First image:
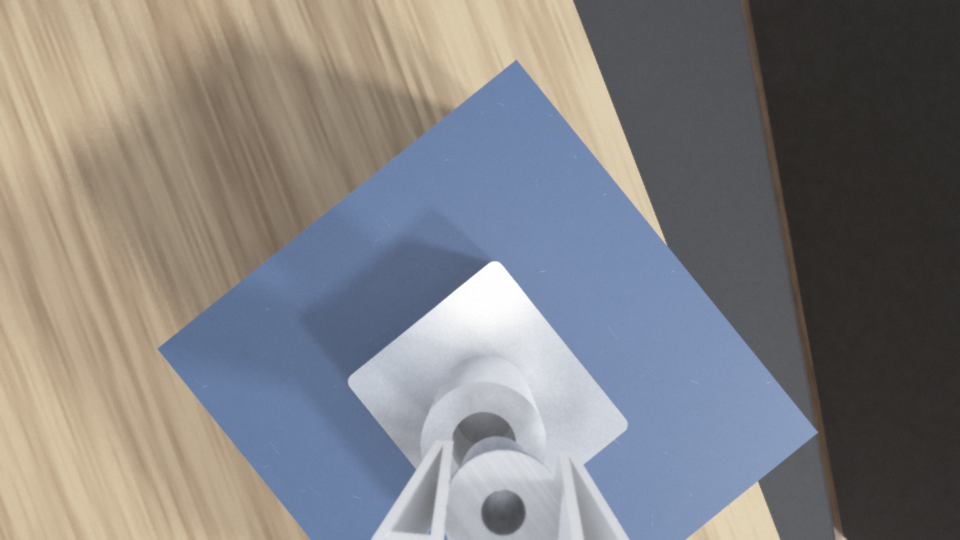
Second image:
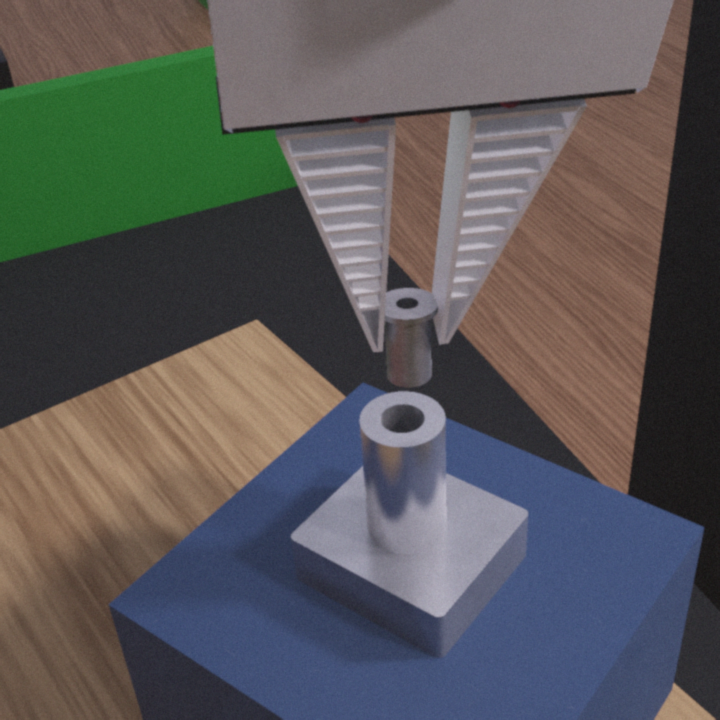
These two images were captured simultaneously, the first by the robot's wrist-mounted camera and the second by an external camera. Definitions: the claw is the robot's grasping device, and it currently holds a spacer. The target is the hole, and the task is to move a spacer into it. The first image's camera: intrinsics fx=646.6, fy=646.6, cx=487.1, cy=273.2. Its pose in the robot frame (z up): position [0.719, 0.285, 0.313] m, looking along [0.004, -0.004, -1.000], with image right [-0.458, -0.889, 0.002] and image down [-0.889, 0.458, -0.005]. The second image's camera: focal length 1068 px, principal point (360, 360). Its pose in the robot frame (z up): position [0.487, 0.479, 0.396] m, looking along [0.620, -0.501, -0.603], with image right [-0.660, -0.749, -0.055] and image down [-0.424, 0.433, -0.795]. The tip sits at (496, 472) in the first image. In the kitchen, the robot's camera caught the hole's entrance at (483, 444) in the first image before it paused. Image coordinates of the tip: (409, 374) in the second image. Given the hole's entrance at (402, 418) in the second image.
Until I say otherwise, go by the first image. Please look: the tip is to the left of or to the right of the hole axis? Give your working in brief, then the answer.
Tip at (496, 472), hole at (483, 444)
Gap along the axis ≈ 18.0 mm
Pushed straight in, it lands at (495, 448)
Its miss has a component of 11.8 px to the right
Scale that way ≈ 4.5 px/mm
Offset = 11.8 / 4.5 = 2.6 mm
So: Right
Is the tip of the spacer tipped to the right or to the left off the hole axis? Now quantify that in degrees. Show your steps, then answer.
Tip at (496, 472)
20 mm back along its center line: (501, 501)
If it were straight, that would be at (498, 510)
The difference has a component of 2.9 px to the right
At about 6.12 px/mm, that's 2.9 / 6.12 = 0.5 mm
Its rear end leans asin(0.5 / 20) = 1° that way, so its tip points to the left
So: 1 degree left
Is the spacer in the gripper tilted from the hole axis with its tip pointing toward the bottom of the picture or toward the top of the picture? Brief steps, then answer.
Tip at (496, 472)
20 mm back along its center line: (501, 501)
If it were straight, that would be at (498, 510)
The difference has a component of 8.4 px toward the top of the picture
At about 6.13 px/mm, that's 8.4 / 6.13 = 1.4 mm
Its rear end leans asin(1.4 / 20) = 4° that way, so its tip points toward the bottom of the picture
So: Down
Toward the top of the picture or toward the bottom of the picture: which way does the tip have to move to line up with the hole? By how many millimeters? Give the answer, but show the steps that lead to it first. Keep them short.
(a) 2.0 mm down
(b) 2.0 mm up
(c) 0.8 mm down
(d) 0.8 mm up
Tip at (496, 472), hole at (483, 444)
Gap along the axis ≈ 18.0 mm
Pushed straight in, it lands at (495, 448)
Its miss has a component of 3.6 px toward the bottom of the picture
Scale that way ≈ 4.51 px/mm
Offset = 3.6 / 4.51 = 0.8 mm
So: d
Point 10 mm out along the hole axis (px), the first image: (483, 457)
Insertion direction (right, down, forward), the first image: [0.00, 0.01, 1.00]
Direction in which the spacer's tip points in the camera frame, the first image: [-0.03, 0.07, 1.00]
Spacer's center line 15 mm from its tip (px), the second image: (408, 334)
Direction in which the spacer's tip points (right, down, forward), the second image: [0.05, 0.84, 0.54]
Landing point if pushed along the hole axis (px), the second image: (410, 418)
